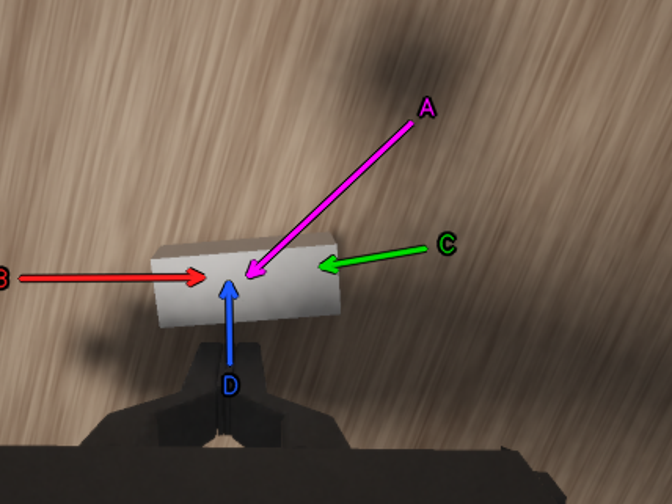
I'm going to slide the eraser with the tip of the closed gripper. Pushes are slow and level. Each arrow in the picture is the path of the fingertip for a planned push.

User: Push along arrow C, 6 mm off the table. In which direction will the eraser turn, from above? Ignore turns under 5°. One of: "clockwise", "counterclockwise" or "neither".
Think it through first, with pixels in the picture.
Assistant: The push goes from [424, 248] to [322, 266].
In the picture, it goes mostly left.
The center of mass is at [247, 278].
The push's line passes through the center of mass.
Pushing left, through the center of mass, slides it with almost no turn.
Answer: neither
